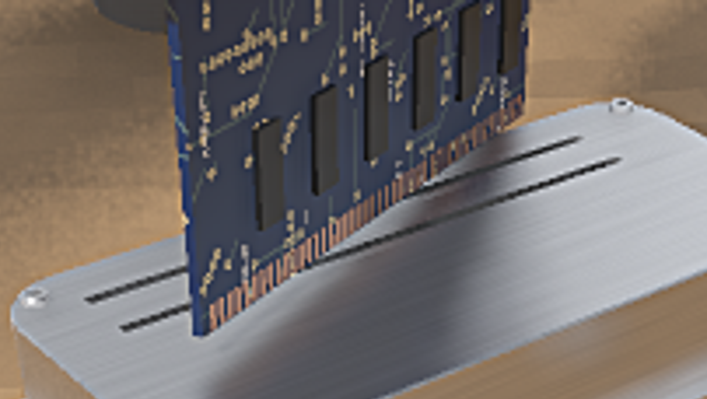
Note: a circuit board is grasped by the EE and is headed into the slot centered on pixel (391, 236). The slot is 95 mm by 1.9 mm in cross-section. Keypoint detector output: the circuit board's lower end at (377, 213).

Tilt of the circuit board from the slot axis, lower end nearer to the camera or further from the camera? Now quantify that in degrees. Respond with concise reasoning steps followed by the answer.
If it were straight, the circuit board would be seen about 64° from end-on
It's seen about 66° from end-on
Its top leans 66 - 64 = 2° further from the camera, so its lower end points nearer to the camera
=> nearer, 2°

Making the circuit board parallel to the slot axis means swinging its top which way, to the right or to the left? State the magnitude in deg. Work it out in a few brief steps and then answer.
Lower end at (377, 213)
20 mm back along its center line: (377, 77)
If it were straight, that would be at (376, 79)
The difference has a component of 1.4 px to the right
At about 6.92 px/mm, that's 1.4 / 6.92 = 0.2 mm
Its top leans asin(0.2 / 20) = 1° that way, so its lower end points to the left
=> left, 1°

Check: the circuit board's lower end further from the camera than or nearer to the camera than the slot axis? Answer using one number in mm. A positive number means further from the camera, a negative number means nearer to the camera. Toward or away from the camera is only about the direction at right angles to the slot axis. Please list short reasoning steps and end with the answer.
Lower end at (377, 213), slot at (391, 236)
Gap along the axis ≈ 2.1 mm
Pushed straight in, it lands at (377, 226)
Its miss has a component of 10.1 px further from the camera
Scale that way ≈ 3.13 px/mm
Offset = 10.1 / 3.13 = 3.2 mm
=> 3.2

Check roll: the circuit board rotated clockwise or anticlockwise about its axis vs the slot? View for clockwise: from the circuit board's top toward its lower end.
anticlockwise

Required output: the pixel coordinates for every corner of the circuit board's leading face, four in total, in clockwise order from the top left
(203, 329), (508, 118), (516, 120), (213, 332)

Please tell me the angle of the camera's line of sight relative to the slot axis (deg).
63°

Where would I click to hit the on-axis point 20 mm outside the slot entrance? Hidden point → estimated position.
(391, 104)

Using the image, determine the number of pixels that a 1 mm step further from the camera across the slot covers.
3.2
